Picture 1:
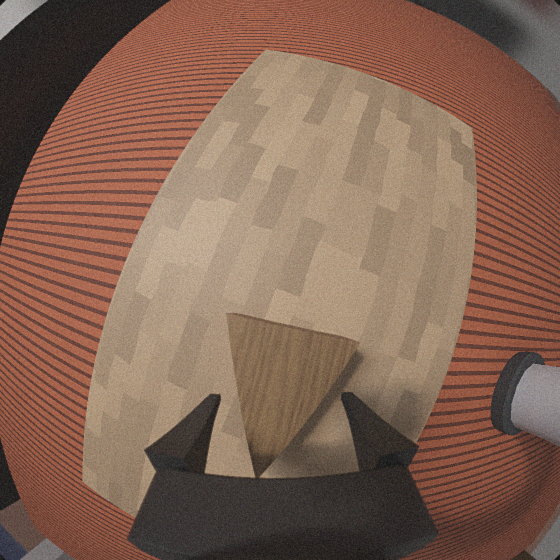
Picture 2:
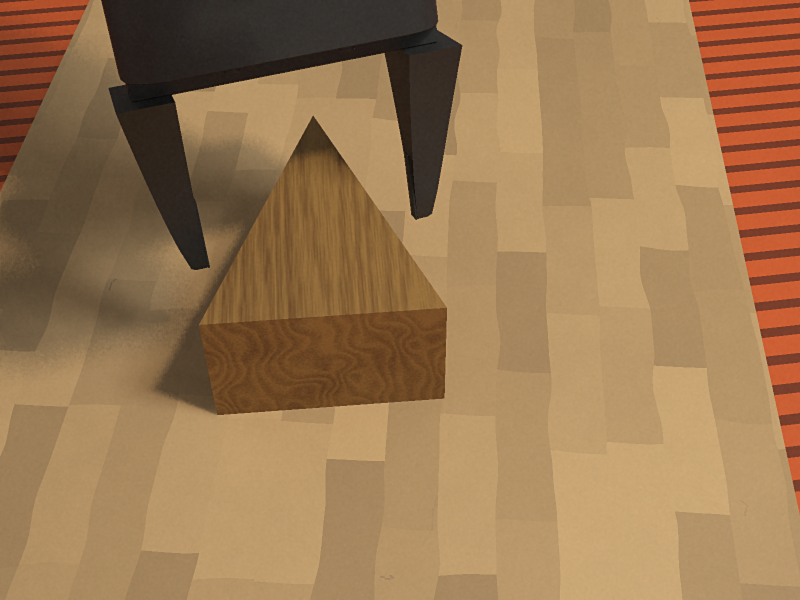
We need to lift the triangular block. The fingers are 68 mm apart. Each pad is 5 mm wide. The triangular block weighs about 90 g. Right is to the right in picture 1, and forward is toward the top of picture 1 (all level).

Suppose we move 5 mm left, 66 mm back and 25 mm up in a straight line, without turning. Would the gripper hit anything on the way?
No.
